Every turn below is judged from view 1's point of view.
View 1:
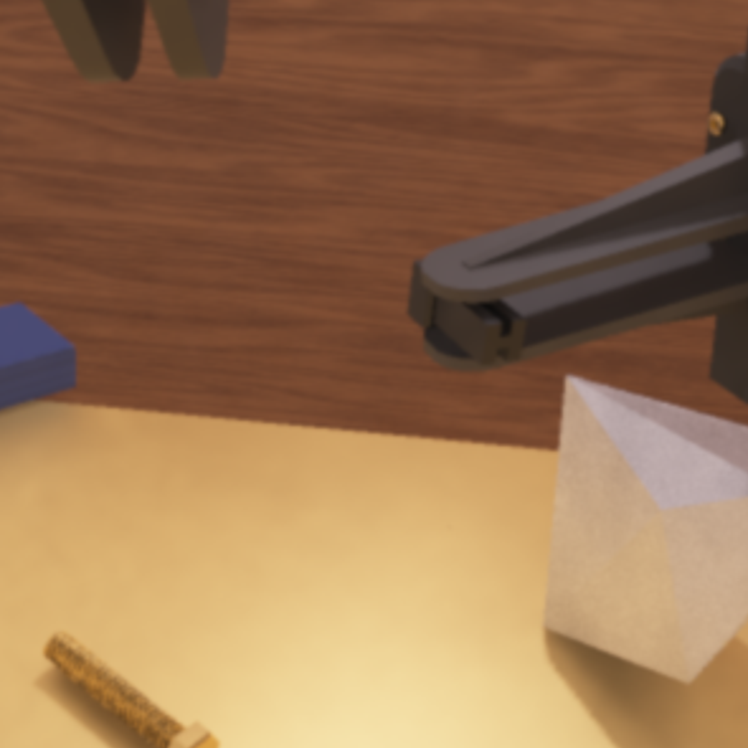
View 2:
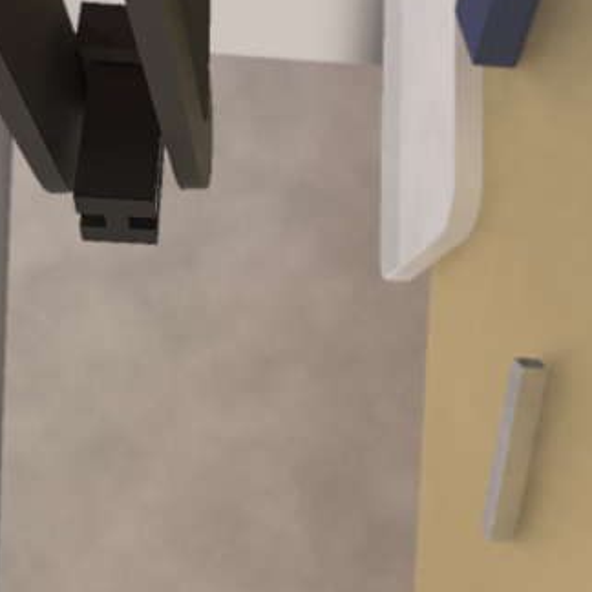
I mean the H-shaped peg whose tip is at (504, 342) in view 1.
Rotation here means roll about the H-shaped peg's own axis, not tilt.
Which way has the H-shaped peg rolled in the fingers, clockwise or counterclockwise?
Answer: Clockwise

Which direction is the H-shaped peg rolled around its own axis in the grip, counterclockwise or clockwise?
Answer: Clockwise
